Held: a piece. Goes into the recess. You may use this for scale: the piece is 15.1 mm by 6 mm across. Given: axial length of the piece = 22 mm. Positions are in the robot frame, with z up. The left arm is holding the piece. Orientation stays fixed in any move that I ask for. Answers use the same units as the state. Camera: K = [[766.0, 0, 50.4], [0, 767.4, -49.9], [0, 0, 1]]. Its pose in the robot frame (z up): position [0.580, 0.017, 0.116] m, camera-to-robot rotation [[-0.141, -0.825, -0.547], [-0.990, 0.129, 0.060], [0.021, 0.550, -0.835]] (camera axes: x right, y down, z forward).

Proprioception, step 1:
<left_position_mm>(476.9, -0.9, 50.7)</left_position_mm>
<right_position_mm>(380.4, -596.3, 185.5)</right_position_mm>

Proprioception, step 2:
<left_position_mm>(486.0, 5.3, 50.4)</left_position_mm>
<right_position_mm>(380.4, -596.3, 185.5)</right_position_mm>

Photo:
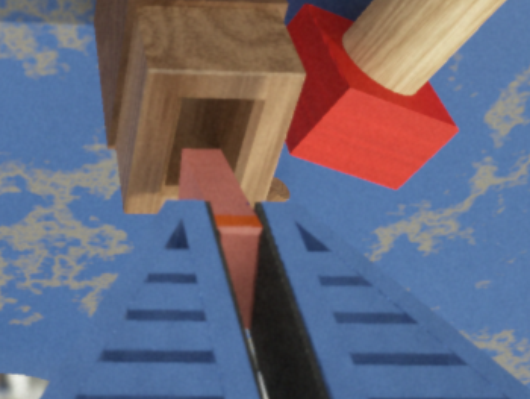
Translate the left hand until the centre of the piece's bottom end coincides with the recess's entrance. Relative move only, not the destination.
(3.3, -3.1, -5.1)
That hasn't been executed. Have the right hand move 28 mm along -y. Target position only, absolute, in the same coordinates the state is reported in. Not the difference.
(380.4, -624.3, 185.5)
